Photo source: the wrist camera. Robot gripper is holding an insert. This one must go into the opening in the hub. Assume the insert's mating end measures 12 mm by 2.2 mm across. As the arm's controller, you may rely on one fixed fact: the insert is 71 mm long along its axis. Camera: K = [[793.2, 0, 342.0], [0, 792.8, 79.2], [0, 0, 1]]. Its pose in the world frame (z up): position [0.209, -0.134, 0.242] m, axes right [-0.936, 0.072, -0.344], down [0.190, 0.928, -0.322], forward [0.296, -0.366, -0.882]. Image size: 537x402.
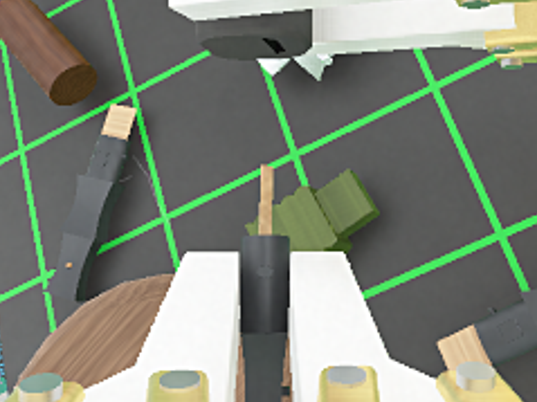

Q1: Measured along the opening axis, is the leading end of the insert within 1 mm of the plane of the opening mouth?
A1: no
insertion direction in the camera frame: [-0.01, -0.98, 0.21]
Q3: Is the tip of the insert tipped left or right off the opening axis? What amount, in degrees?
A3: 0°
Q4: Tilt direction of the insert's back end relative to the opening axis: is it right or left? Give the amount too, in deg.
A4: 0°
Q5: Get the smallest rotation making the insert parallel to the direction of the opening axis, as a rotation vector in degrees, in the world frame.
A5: [-3, 0, -1]
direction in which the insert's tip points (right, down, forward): [-0.01, -0.96, 0.27]
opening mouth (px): (275, 45)
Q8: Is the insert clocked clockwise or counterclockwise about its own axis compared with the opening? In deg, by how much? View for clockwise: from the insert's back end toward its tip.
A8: clockwise, 13°
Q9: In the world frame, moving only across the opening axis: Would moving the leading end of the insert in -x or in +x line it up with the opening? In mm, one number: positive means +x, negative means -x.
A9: -0.3
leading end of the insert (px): (266, 169)
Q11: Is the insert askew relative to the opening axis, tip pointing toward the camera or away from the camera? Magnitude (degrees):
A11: away, 4°
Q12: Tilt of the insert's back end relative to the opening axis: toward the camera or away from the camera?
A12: toward
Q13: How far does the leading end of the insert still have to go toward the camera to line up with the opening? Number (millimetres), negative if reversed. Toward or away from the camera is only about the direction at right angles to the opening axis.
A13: -2.5
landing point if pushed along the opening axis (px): (267, 42)
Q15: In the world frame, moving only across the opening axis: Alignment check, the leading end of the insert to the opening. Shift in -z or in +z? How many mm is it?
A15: -z, 2.8 mm
